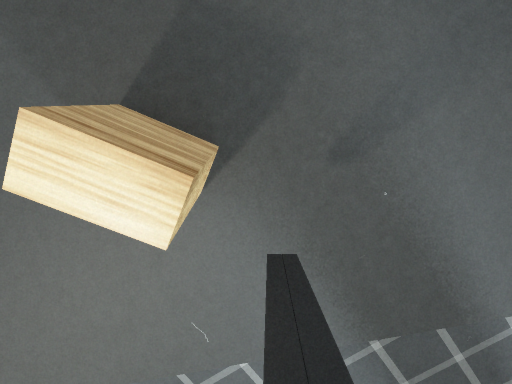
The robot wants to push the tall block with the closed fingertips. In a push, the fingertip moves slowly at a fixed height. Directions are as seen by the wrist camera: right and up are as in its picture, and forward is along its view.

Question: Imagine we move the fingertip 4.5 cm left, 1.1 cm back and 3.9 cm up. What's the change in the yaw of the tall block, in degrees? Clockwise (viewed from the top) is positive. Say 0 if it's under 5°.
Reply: -23
